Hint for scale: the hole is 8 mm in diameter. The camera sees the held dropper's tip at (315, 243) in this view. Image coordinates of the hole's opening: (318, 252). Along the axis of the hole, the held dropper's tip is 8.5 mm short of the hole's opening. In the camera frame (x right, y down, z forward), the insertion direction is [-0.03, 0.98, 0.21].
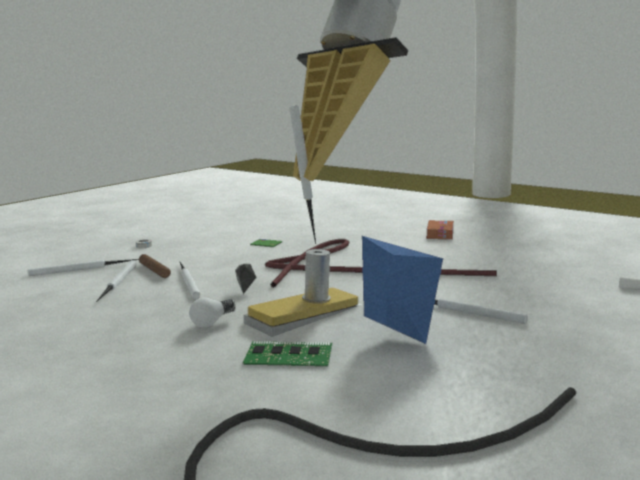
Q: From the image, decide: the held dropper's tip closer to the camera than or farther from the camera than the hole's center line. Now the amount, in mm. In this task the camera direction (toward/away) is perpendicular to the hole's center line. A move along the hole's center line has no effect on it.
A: Unclear from this view: probably between 10 mm closer and 6 mm farther. A closer look or another angle would help.

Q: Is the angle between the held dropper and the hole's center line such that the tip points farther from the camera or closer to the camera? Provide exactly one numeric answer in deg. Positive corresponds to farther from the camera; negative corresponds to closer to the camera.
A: +3.1

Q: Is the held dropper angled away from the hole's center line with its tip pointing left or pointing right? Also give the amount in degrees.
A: Right, 10.6°

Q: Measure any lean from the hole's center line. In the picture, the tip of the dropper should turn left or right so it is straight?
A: left
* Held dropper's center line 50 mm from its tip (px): (306, 186)
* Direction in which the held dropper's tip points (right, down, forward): [0.15, 0.95, 0.26]
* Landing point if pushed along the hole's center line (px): (315, 253)
